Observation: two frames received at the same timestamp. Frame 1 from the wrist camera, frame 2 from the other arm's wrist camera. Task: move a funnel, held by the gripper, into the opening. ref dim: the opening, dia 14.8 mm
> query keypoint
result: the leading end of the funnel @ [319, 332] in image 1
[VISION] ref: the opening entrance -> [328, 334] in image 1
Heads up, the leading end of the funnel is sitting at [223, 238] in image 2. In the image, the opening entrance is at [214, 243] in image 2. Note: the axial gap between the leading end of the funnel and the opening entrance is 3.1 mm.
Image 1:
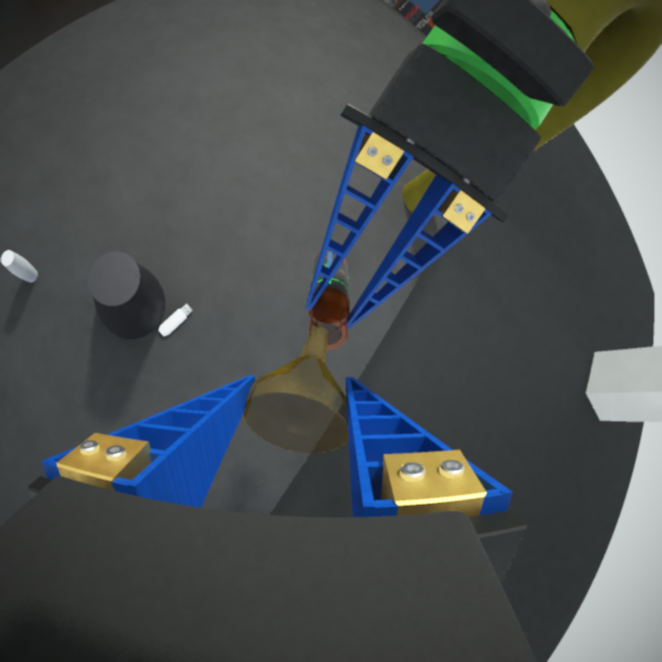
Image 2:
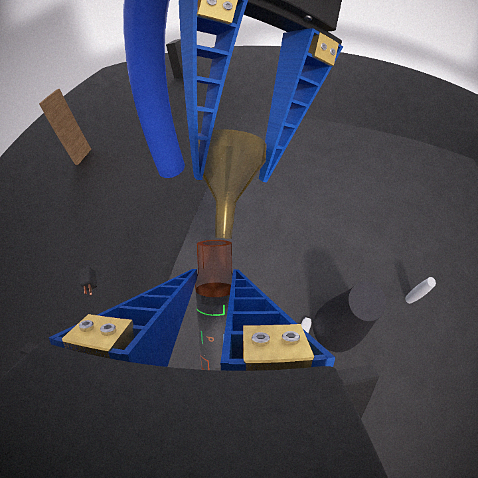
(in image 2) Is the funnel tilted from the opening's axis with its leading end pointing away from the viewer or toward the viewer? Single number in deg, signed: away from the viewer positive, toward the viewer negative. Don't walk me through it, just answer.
-9

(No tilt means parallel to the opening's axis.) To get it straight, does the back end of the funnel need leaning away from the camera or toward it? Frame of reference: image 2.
Toward the camera

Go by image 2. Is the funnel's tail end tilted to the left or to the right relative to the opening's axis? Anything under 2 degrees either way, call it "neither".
right

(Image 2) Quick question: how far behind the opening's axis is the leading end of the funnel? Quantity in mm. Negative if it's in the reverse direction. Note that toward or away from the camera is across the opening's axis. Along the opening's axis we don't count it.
-1

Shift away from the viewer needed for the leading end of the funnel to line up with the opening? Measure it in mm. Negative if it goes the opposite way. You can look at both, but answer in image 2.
1

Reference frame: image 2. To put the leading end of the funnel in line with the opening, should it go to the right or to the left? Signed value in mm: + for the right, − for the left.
-6
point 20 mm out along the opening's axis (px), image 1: [327, 357]
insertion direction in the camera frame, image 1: [0.01, -0.56, 0.83]
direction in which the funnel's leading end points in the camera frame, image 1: [0.14, -0.64, 0.75]
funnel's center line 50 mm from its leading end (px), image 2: [229, 159]
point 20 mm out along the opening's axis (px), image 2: [213, 210]
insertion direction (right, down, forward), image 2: [0.00, 0.99, 0.15]
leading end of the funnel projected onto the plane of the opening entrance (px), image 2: [223, 243]
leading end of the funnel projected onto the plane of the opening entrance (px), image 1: [319, 329]
